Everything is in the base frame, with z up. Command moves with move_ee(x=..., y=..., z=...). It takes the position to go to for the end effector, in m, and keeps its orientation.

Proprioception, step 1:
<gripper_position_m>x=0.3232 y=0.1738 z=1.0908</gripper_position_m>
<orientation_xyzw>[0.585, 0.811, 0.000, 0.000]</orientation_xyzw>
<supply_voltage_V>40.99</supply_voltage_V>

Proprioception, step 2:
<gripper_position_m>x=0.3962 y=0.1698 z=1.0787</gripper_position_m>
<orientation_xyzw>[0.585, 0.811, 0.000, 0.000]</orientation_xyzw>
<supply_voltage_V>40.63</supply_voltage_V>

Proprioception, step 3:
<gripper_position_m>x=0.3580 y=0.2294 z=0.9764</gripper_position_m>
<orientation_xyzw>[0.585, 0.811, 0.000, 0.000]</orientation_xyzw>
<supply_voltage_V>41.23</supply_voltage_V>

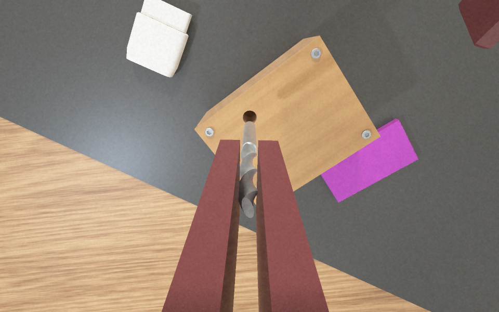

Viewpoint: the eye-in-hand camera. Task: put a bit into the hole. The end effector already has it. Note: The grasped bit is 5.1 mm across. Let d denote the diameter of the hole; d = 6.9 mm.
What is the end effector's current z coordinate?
0.9764 m
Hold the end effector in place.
move_ee(x=0.3580, y=0.2294, z=0.9764)
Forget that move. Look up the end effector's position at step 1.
x=0.3232 y=0.1738 z=1.0908
